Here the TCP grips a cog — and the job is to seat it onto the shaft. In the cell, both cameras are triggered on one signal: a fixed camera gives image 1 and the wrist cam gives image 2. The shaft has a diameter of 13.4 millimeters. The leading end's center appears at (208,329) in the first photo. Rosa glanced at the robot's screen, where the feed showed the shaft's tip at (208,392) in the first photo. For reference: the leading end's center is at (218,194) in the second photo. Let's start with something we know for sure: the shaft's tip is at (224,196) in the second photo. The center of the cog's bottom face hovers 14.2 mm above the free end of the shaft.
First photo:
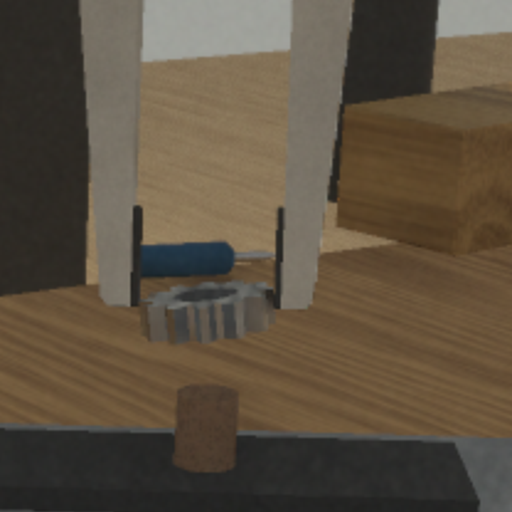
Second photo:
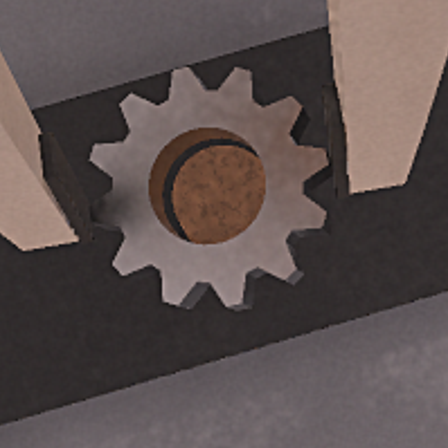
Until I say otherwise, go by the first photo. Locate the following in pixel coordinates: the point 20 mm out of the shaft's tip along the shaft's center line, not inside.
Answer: (213,301)
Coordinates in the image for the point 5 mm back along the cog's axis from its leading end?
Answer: (206,306)
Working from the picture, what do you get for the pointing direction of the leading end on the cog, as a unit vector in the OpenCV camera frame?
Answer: [0.12, 0.94, 0.33]
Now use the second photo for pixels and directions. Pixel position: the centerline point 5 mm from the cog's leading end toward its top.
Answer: (211,188)
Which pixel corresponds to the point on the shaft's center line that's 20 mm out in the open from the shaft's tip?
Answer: (219,176)
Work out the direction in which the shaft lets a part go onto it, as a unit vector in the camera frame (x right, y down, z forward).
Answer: [-0.06, 0.07, 1.00]
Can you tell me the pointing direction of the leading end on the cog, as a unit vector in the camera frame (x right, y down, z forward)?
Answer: [0.09, 0.09, 0.99]
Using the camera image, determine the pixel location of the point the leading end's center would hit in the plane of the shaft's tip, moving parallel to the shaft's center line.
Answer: (222,207)
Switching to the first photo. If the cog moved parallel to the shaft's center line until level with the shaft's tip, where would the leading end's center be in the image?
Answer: (205,394)
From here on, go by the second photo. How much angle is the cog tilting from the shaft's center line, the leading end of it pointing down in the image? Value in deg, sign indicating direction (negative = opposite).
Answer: 0.9
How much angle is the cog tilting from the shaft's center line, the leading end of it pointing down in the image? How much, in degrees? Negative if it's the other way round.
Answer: 0.9
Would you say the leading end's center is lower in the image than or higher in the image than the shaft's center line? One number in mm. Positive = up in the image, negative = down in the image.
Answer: -1.5
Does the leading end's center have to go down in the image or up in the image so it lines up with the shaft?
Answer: Up
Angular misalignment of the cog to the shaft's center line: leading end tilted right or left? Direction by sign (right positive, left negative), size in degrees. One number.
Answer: 8.7
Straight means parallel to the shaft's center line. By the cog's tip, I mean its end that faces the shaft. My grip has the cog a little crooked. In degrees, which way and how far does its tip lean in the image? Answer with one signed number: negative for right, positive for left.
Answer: -8.7°
